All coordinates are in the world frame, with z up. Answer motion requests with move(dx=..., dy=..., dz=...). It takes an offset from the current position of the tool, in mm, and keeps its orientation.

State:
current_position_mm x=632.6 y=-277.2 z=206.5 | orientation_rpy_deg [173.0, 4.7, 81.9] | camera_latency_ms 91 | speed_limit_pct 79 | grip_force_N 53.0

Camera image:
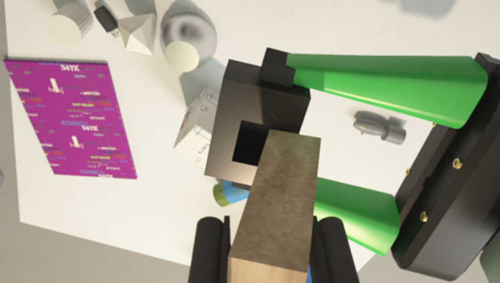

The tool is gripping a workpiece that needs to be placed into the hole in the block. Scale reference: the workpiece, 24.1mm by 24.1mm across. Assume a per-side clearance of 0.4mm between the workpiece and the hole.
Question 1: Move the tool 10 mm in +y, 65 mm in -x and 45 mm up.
move(dx=-65.0, dy=10.0, dz=45.0)
